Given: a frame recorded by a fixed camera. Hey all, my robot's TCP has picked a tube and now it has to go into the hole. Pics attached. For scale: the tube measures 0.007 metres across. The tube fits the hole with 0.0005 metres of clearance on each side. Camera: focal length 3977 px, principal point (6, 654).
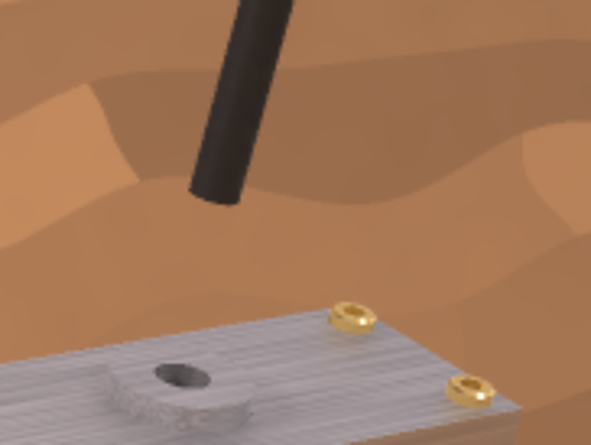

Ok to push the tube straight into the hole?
Not yet. Swing the tube's tail end 4° to the left and 4° nearer to the camera, pivoting on its tip. Move the tube 0.7 mm to the right and 0.6 mm further from the camera. Then guide it straight in.
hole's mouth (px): (182, 375)
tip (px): (214, 195)
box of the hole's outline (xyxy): [154, 363, 211, 388]
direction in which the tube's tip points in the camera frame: [-0.23, 0.88, 0.41]
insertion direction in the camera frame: [-0.16, 0.87, 0.47]
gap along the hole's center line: 26.9 mm
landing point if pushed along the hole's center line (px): (177, 376)
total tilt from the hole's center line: 5°
